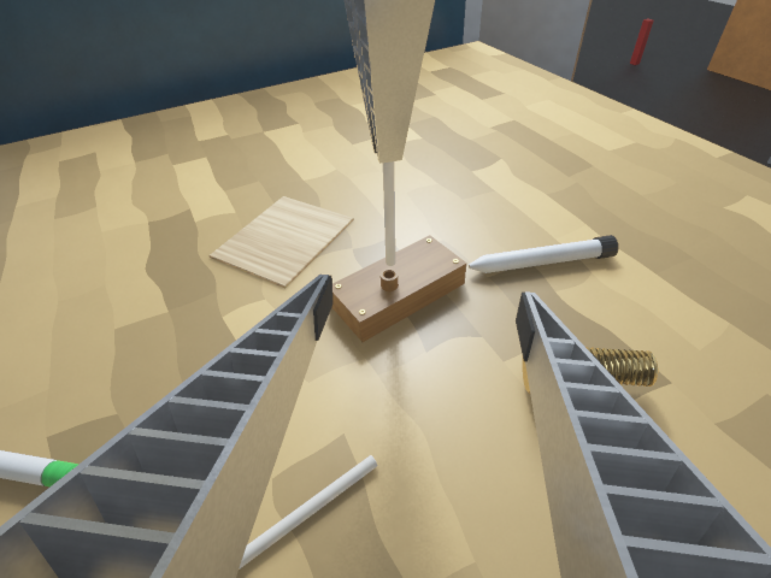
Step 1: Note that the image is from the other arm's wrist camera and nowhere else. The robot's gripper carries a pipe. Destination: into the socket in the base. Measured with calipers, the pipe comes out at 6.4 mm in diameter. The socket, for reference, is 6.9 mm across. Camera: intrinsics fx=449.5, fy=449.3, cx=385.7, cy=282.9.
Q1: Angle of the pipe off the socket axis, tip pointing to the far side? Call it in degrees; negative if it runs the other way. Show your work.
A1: Tip at [390, 262]
50 mm back along its center line: [389, 195]
If it were straight, that would be at [387, 196]
The difference has a component of 0.7 px to the far side
At about 0.99 px/mm, that's 0.7 / 0.99 = 0.7 mm
Its tail end leans asin(0.7 / 50) = 1° that way, so its tip points to the near side
Final answer: -1

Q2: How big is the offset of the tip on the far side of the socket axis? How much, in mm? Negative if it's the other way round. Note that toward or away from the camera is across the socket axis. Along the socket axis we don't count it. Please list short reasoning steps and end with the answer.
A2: Tip at [390, 262], socket at [389, 274]
Gap along the axis ≈ 9.5 mm
Pushed straight in, it lands at [391, 273]
Its miss has a component of 0.4 px to the far side
Scale that way ≈ 1.04 px/mm
Offset = 0.4 / 1.04 = 0.4 mm
Final answer: 0.4

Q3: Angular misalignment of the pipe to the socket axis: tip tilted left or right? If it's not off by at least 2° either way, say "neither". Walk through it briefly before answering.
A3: Tip at [390, 262]
50 mm back along its center line: [389, 195]
If it were straight, that would be at [387, 196]
The difference has a component of 1.6 px right
At about 1.78 px/mm, that's 1.6 / 1.78 = 0.9 mm
Its tail end leans asin(0.9 / 50) = 1° that way, so its tip points left
Final answer: neither
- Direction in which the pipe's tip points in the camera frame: [0.02, 0.73, 0.69]
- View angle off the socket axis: 47°
